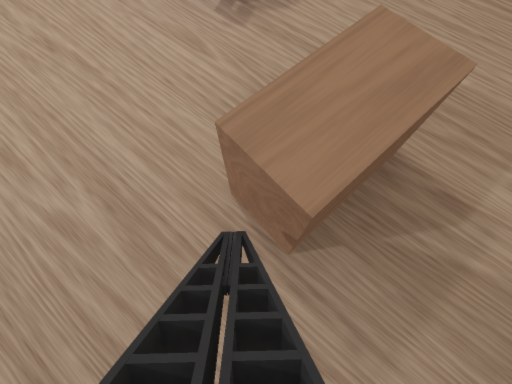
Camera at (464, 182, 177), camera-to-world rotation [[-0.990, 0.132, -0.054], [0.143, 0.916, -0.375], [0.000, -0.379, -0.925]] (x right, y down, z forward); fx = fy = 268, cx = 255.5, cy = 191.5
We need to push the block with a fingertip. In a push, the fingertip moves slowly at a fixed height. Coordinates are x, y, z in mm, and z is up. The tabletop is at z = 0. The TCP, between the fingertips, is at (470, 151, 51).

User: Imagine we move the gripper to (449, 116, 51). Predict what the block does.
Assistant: It slides, and turns clockwise by about 10° (seen from above).
